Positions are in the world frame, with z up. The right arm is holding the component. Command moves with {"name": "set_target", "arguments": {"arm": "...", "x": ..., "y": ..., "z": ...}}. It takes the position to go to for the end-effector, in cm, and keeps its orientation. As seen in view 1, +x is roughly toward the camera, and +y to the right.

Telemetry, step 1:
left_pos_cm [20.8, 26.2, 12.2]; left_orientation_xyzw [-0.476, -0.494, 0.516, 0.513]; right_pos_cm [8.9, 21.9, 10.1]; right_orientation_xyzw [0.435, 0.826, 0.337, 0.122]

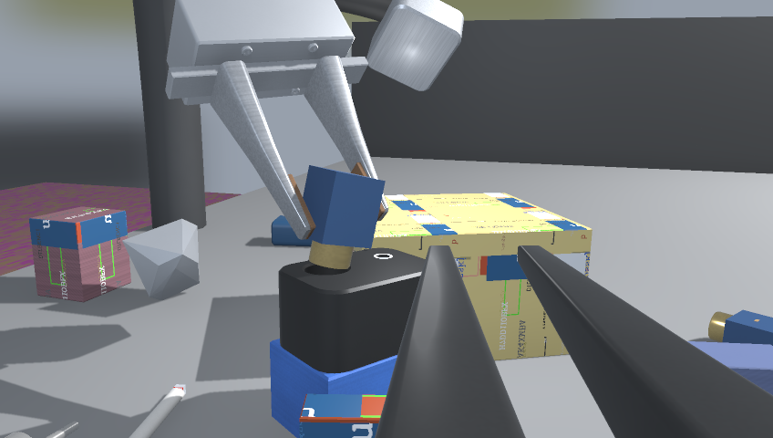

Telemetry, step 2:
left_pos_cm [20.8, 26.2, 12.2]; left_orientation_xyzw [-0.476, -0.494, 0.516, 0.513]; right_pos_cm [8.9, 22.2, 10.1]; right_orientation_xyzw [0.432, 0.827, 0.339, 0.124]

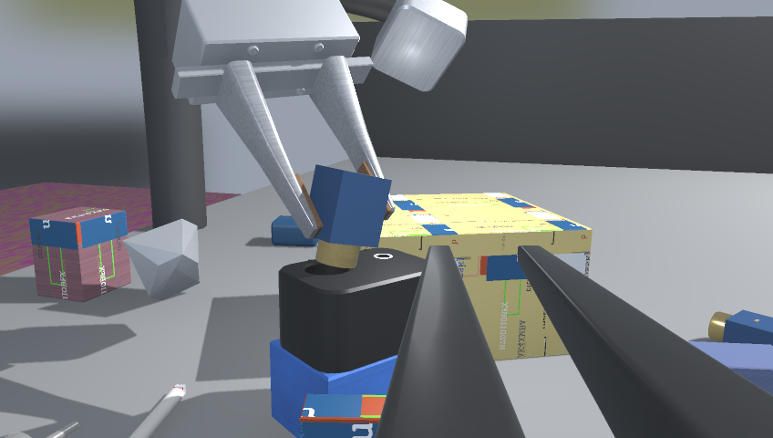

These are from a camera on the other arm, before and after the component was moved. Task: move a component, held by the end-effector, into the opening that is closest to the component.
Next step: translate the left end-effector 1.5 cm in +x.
{"name": "set_target", "arguments": {"arm": "left", "x": 22.3, "y": 26.2, "z": 12.2}}
